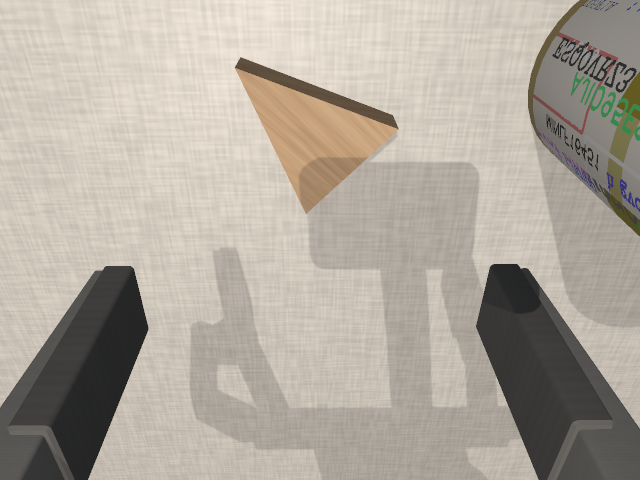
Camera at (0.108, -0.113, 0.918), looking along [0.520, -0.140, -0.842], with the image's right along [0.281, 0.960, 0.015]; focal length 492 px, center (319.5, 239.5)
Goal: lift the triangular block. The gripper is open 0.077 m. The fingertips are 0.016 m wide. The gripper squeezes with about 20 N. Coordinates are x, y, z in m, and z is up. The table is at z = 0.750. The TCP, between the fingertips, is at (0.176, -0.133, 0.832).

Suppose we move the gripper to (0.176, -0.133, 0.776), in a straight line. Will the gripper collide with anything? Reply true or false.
false
